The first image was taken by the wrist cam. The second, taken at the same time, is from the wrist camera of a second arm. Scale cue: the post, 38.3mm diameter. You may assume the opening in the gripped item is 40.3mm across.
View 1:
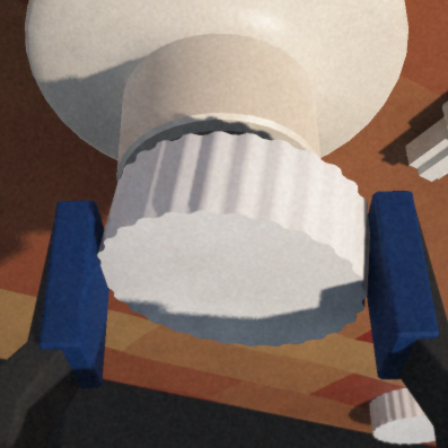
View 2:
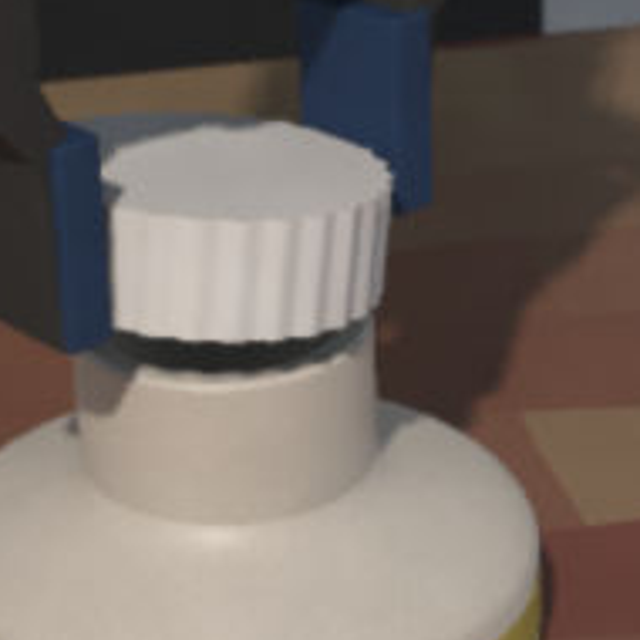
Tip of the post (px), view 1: (220, 186)
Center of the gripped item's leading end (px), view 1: (242, 216)
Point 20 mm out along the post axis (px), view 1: (221, 279)
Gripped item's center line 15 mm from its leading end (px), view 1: (230, 288)
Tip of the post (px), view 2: (220, 315)
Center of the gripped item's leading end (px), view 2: (195, 276)
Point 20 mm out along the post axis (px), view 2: (212, 173)
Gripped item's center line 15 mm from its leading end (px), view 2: (204, 163)
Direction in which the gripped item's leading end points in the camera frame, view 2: [-0.02, 0.95, 0.32]
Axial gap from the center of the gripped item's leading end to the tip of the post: 7 mm
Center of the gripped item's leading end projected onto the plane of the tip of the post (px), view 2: (198, 326)
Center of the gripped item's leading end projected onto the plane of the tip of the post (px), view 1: (240, 185)

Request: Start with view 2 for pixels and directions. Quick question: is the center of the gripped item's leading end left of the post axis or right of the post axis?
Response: Left

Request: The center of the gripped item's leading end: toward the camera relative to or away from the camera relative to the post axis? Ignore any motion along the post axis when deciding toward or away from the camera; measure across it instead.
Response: Toward

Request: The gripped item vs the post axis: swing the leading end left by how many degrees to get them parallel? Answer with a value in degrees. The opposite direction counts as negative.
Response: -7

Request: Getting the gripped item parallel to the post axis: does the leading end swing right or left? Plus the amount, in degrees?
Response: Right, 7°

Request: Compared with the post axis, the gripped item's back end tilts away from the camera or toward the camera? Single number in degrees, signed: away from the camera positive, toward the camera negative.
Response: 6

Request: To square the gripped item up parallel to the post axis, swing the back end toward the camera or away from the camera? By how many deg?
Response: Toward, 6°
